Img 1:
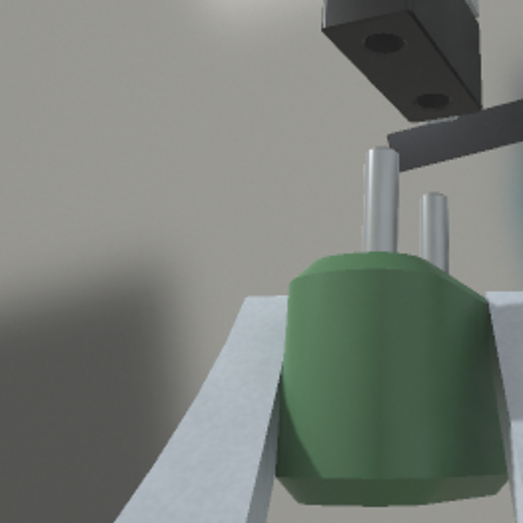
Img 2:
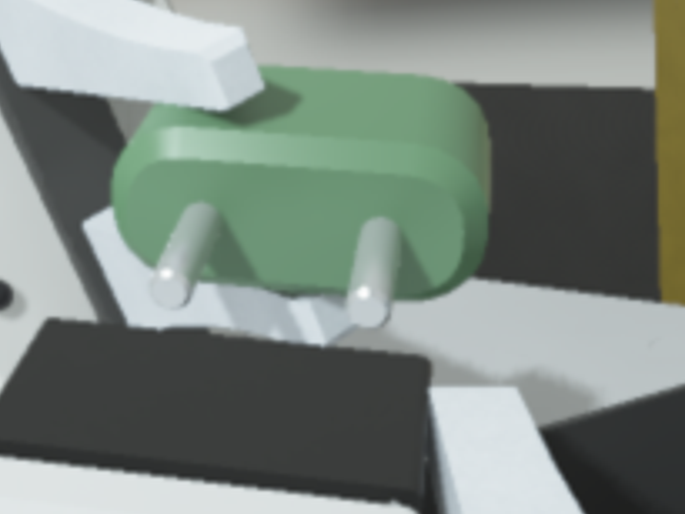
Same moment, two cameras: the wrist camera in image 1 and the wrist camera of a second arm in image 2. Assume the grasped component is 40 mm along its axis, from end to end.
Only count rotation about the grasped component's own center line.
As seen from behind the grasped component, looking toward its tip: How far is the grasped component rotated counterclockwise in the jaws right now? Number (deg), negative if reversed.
22
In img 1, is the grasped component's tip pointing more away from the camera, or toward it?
Away
